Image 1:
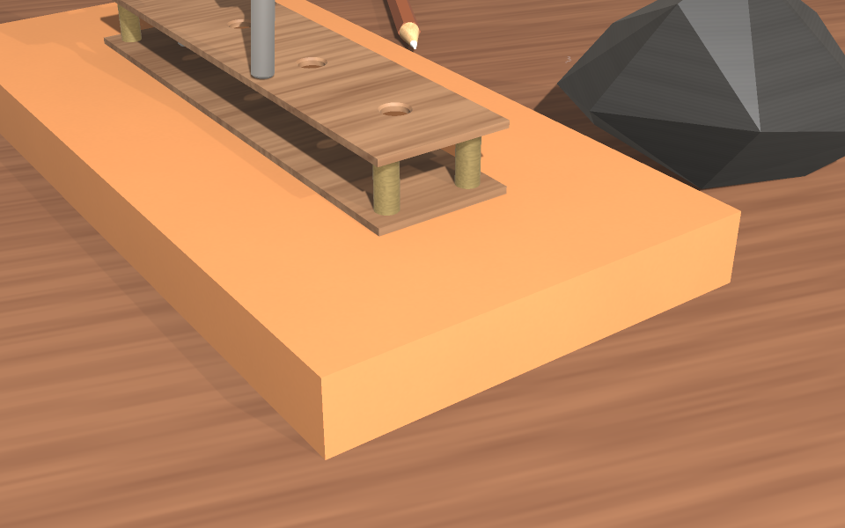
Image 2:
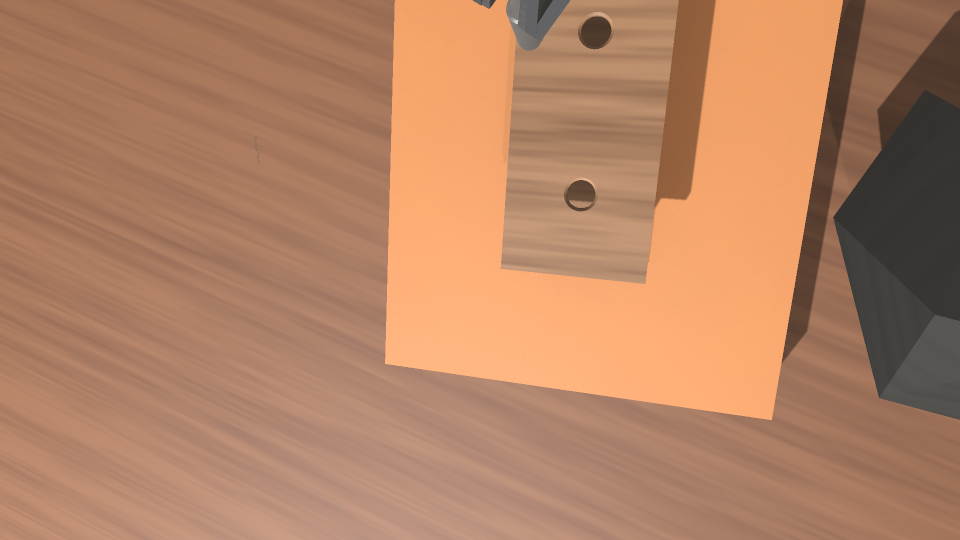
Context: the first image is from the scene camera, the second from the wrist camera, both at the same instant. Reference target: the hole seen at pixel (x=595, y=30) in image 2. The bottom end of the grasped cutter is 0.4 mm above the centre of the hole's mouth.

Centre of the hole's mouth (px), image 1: (311, 62)
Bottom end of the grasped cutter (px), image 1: (262, 76)
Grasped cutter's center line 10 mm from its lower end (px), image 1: (262, 28)
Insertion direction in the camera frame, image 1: [0.00, 0.86, 0.50]
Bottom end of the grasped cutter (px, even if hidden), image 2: (529, 38)
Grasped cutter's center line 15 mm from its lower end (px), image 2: (524, 21)
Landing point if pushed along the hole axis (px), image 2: (529, 38)
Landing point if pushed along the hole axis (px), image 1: (262, 77)
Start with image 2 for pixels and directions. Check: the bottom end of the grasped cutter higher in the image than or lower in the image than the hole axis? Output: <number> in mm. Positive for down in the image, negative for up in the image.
1.0
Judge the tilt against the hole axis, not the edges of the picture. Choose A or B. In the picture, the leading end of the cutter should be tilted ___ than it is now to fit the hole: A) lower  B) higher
B
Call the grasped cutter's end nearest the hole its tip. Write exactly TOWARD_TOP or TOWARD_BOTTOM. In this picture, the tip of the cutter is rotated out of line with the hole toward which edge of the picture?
TOWARD_BOTTOM
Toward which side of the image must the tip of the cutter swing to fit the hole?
Right
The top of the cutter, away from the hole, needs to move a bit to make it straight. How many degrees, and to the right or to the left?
6° to the left
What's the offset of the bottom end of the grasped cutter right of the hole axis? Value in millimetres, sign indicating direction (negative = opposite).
-12.8
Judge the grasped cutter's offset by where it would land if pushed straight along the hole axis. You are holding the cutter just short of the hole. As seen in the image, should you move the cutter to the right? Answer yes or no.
Yes
